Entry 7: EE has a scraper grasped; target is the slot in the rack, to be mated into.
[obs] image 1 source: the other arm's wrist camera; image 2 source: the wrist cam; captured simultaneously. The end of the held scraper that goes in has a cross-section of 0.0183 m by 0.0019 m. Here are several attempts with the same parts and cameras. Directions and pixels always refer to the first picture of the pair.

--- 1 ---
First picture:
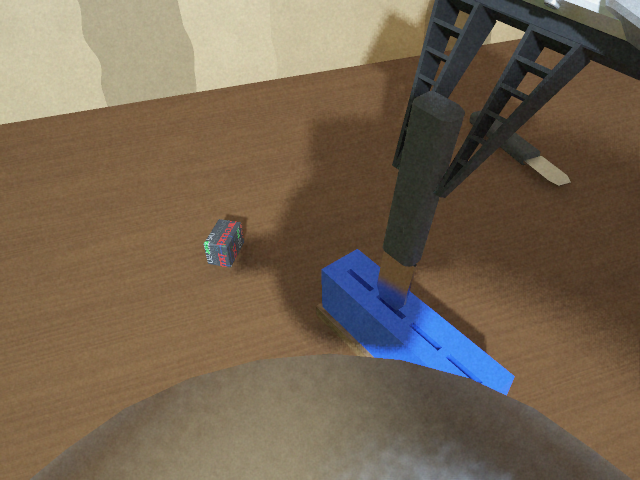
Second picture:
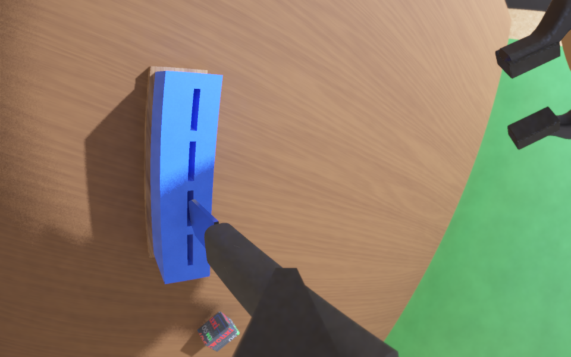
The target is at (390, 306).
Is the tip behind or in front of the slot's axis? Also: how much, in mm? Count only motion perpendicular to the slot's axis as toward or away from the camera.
behind, 1.2 mm
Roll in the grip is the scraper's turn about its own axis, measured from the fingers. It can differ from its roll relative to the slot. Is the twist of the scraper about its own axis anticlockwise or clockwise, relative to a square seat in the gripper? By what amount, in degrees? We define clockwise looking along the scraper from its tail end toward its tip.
0.0°
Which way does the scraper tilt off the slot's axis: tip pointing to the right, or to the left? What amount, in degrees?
left, 4.9°
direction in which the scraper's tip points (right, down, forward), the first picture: [-0.05, 0.68, 0.73]

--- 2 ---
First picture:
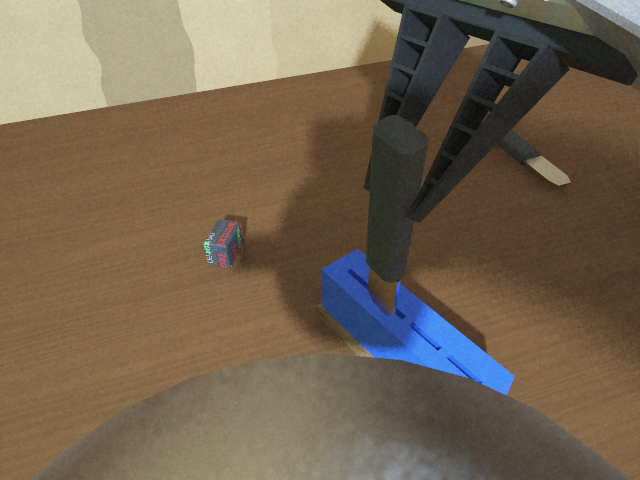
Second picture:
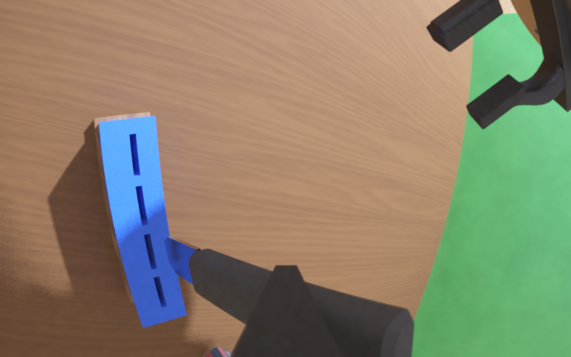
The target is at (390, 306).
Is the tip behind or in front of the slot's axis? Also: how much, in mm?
in front, 6.2 mm
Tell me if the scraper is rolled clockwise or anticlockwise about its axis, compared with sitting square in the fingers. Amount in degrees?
clockwise, 1.0°
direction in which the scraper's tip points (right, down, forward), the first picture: [0.04, 0.58, 0.81]

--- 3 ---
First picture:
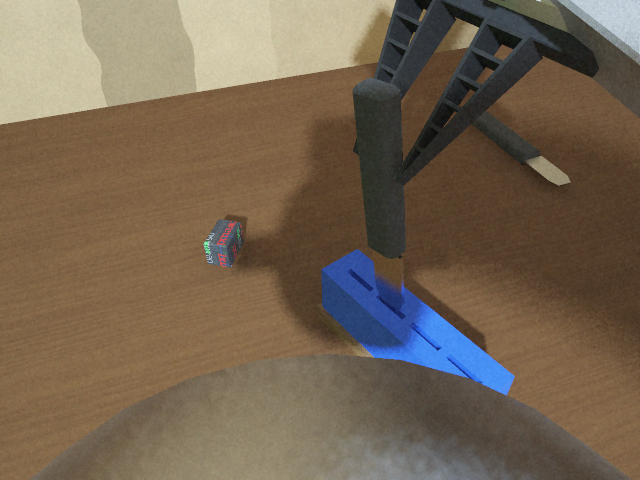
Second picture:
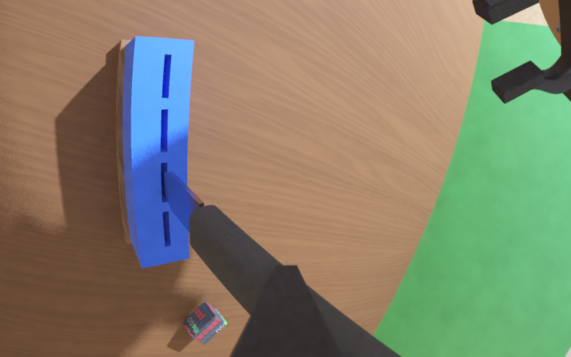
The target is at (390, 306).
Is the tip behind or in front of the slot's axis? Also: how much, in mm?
in front, 0.1 mm
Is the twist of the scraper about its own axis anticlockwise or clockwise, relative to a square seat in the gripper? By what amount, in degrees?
anticlockwise, 0.8°
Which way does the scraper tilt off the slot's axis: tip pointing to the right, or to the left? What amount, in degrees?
right, 6.9°
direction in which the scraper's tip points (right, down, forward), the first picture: [0.14, 0.75, 0.64]

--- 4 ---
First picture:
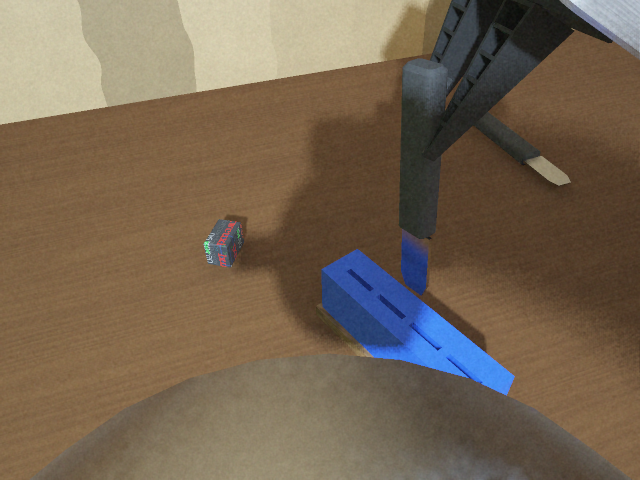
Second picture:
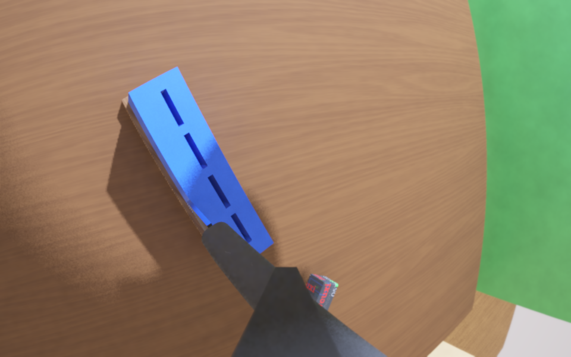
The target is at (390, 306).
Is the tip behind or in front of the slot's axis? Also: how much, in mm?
behind, 13.1 mm
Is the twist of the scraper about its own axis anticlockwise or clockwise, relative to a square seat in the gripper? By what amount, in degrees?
anticlockwise, 24.3°
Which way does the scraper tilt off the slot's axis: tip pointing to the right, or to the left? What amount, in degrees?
right, 4.2°
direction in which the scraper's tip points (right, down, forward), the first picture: [0.07, 0.80, 0.59]

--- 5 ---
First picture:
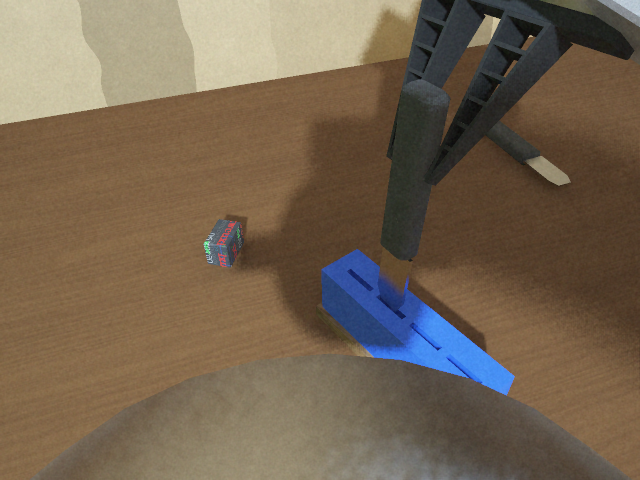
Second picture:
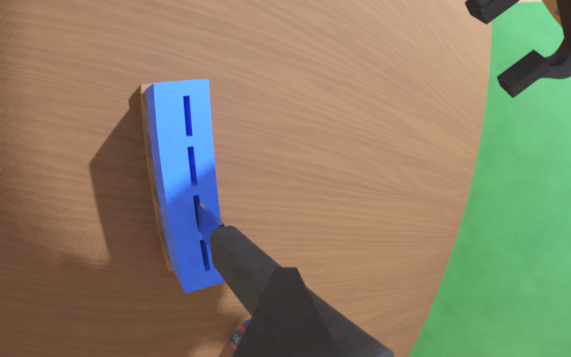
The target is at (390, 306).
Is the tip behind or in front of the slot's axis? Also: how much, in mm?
behind, 1.2 mm
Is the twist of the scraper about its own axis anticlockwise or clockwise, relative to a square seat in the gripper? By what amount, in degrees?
anticlockwise, 0.1°
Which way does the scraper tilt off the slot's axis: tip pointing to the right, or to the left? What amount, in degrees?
left, 2.5°
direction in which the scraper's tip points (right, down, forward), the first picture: [-0.02, 0.74, 0.67]

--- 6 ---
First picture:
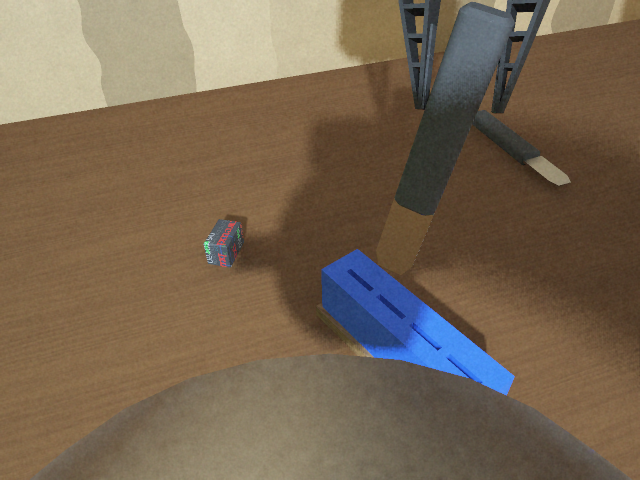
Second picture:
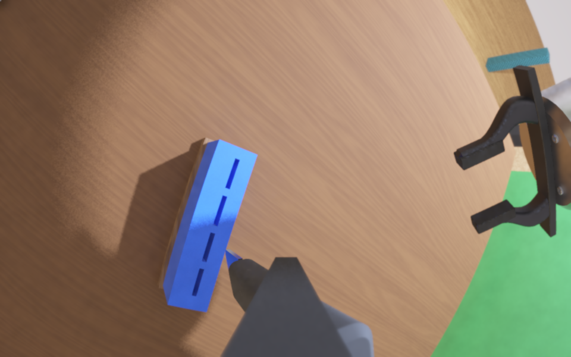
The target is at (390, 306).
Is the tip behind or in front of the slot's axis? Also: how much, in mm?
in front, 3.1 mm
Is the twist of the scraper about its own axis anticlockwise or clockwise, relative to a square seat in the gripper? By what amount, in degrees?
anticlockwise, 1.9°
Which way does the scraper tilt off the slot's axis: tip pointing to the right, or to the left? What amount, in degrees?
left, 11.0°
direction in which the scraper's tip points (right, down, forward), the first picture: [-0.18, 0.74, 0.65]
